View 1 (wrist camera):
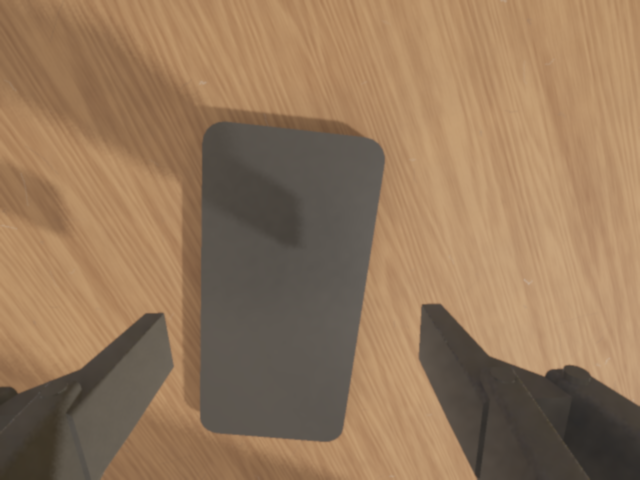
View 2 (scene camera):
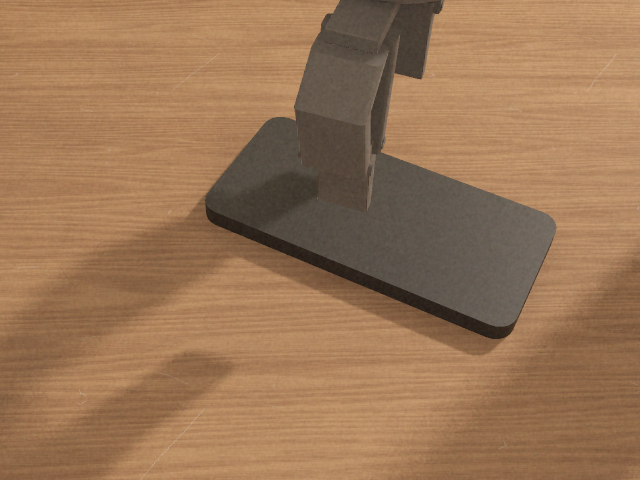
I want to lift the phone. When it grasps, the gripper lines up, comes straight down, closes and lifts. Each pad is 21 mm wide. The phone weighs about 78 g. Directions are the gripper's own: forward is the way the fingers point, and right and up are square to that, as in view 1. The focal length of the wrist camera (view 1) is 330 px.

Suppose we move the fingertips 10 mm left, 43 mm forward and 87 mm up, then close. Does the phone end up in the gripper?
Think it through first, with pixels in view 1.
Open fingertips: (155, 76) and (371, 68)
Their height above the table: 6 mm
Way in: clear.
Between the pads: nothing. They close 7 mm to the side of it.
Answer: No.
